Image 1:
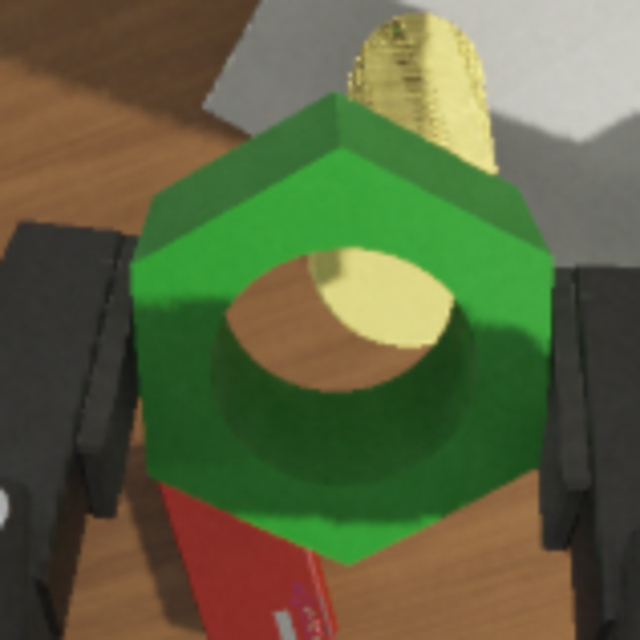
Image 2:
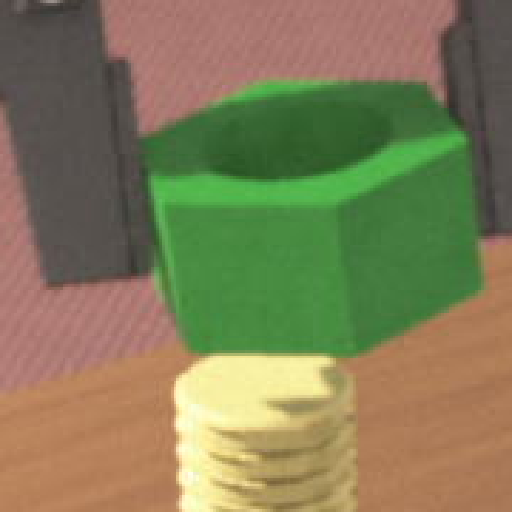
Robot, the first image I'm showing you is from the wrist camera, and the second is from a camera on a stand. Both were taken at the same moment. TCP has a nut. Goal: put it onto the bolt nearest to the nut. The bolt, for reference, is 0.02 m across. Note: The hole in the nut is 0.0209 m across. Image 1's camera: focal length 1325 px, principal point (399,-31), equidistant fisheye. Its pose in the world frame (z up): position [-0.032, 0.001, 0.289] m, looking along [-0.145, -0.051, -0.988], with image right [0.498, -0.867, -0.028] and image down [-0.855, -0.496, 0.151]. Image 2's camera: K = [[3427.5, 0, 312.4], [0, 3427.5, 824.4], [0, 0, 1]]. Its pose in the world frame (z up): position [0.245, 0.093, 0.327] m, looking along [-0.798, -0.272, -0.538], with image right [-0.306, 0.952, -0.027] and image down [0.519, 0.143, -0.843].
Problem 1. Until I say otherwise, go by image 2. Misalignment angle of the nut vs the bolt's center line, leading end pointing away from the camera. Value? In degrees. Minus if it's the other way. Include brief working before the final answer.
If it were straight, the nut would be seen about 66° from end-on
It's seen about 66° from end-on
Its rear end leans 66 - 66 = 0°
Final answer: 0
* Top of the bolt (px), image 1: (406,259)
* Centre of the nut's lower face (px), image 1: (337,288)
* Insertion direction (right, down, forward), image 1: [0.03, -0.15, 0.99]
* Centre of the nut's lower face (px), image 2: (317,290)
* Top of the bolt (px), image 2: (264,382)
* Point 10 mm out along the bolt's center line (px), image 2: (261,297)
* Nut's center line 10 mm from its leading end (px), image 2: (305,203)
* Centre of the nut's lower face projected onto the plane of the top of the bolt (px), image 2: (320,381)
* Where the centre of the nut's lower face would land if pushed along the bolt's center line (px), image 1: (345,246)
